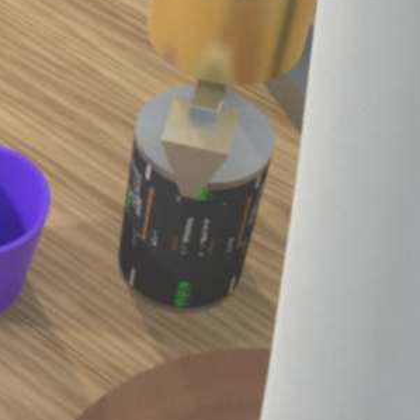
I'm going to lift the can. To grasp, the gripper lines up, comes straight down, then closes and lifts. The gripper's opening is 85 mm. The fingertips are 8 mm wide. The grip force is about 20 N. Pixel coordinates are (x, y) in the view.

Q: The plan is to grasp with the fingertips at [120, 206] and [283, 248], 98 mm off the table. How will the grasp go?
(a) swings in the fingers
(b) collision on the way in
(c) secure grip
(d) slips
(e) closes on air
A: e
